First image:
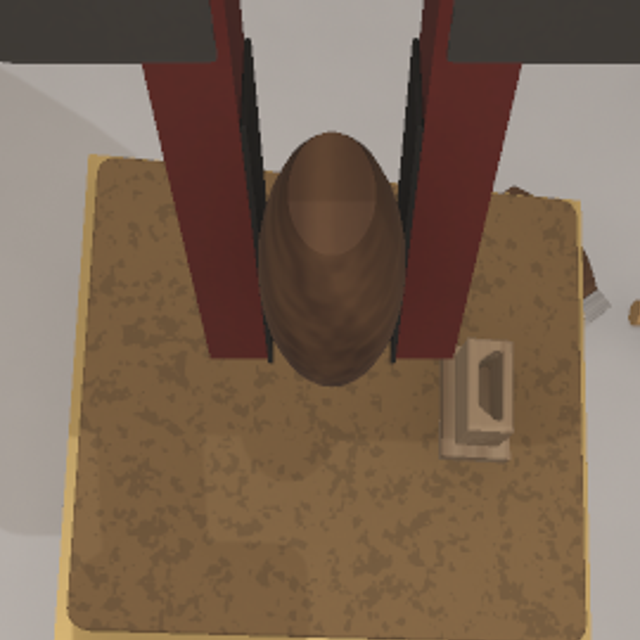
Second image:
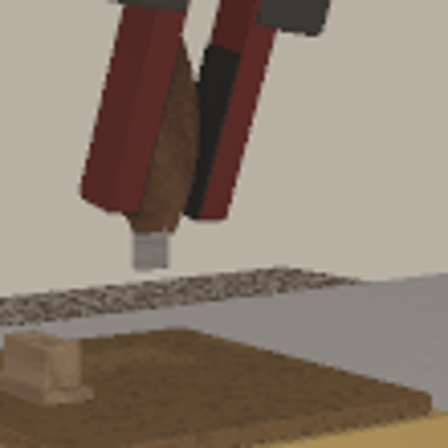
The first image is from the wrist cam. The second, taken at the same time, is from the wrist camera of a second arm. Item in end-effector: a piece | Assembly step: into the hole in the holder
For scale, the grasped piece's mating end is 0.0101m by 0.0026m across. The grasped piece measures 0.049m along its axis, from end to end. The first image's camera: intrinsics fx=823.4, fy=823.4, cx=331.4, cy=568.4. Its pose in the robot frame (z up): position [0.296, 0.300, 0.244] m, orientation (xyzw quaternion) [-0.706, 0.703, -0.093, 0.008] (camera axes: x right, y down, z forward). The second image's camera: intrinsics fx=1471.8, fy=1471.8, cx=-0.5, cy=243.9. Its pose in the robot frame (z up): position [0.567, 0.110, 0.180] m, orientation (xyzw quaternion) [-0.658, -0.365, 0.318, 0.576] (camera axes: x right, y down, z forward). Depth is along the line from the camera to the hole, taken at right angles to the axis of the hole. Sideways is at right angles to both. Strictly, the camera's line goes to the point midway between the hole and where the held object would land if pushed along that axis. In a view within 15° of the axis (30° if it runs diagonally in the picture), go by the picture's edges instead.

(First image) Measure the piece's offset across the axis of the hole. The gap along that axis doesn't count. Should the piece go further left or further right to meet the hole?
right
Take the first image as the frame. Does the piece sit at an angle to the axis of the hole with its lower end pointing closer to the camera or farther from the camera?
Farther
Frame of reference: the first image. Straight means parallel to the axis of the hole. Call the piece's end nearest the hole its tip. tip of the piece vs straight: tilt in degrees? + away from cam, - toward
+12°
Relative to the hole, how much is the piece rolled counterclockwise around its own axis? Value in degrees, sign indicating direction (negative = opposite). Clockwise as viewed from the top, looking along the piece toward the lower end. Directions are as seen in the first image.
+2
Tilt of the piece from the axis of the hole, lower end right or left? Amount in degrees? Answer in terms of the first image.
1° right
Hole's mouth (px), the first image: (491, 384)
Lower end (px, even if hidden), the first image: (331, 344)
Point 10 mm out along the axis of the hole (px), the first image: (513, 358)
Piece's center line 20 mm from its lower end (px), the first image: (331, 302)
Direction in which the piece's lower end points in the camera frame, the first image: [0.00, -0.04, 1.00]
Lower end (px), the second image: (154, 269)
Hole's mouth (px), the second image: (40, 338)
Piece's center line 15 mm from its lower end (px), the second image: (154, 192)
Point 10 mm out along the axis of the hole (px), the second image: (41, 285)
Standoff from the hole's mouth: 11.1 mm
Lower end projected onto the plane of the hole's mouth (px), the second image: (153, 325)
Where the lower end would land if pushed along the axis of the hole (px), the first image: (323, 374)
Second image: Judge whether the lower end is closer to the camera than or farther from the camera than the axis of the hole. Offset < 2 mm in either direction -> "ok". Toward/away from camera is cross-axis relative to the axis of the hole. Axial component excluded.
Farther
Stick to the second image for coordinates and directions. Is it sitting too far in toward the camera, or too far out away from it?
Too far out away from it
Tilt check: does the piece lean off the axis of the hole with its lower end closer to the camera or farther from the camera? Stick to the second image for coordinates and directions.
Closer
